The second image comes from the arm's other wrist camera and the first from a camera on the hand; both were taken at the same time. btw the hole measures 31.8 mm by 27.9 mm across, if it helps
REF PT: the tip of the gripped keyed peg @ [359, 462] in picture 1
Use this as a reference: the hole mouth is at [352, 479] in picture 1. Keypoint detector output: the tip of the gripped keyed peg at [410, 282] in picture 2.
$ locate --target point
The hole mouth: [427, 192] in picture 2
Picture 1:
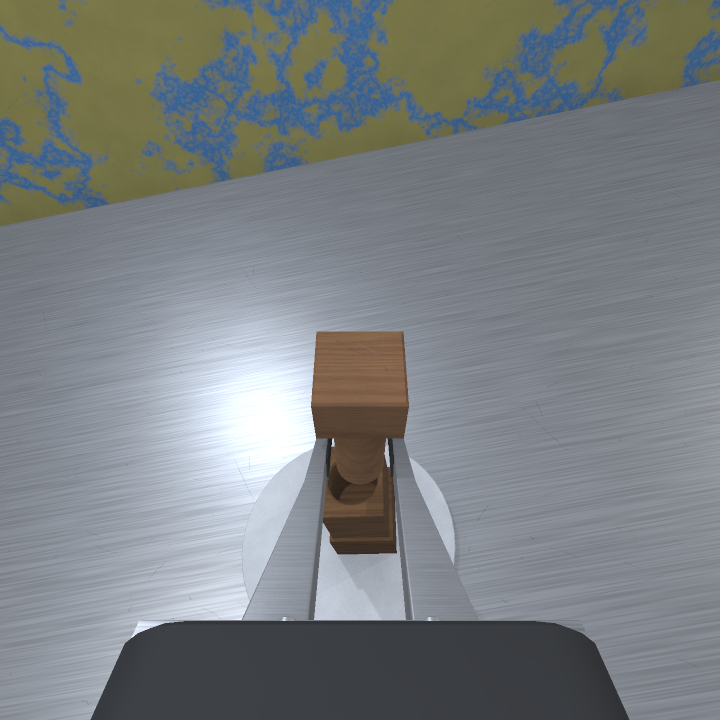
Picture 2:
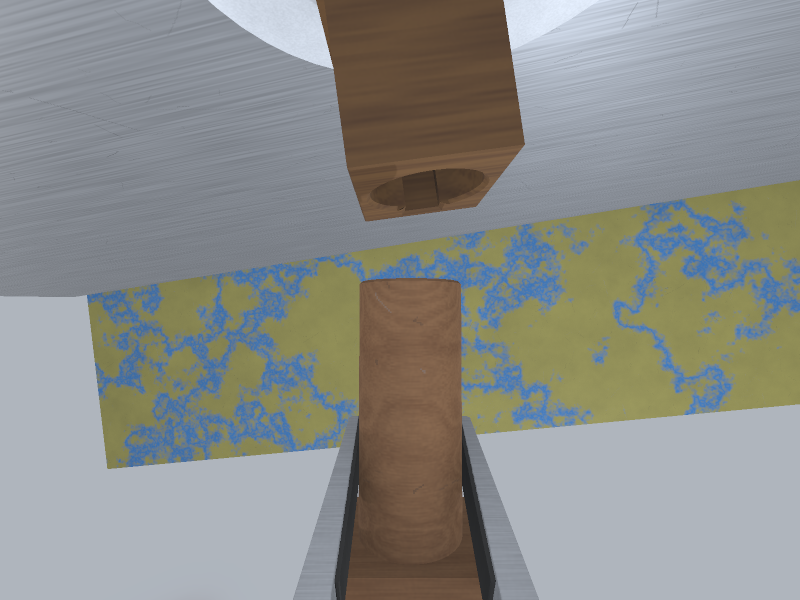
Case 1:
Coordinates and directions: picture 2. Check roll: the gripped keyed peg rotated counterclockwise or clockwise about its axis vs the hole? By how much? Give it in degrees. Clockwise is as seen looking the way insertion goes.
1° counterclockwise
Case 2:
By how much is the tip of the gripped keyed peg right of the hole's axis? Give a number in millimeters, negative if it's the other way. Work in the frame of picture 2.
-7.2
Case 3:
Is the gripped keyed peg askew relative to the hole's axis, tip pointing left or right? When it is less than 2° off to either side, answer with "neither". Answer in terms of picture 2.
right
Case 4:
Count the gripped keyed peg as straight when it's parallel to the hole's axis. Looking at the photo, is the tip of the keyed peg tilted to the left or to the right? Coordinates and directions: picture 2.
To the right.
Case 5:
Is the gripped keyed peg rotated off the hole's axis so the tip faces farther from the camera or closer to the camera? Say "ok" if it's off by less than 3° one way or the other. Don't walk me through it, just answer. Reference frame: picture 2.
ok
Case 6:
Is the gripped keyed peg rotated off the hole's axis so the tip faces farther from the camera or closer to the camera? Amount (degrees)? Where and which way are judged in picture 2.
1° farther
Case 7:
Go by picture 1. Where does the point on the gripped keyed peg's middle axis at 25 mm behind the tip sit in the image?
[359, 439]
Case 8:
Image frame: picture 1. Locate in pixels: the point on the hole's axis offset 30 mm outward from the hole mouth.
[343, 455]
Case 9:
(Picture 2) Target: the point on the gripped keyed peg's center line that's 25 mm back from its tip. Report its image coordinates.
[410, 386]
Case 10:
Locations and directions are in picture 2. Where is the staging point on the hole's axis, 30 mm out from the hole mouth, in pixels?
[444, 314]
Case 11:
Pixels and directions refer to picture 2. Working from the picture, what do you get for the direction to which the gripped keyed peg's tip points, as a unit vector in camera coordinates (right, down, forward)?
[0.00, -1.00, 0.03]
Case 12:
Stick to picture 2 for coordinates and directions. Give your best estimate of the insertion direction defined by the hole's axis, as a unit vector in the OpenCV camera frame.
[-0.14, -0.99, 0.02]
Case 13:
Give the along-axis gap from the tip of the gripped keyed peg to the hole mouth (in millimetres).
21.1
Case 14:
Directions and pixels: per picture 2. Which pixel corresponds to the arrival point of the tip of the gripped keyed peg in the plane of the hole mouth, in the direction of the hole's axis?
[398, 196]
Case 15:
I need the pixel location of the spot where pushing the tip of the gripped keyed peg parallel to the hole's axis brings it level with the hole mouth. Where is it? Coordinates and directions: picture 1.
[365, 478]
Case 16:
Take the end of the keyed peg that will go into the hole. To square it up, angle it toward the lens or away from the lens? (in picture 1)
Toward the lens
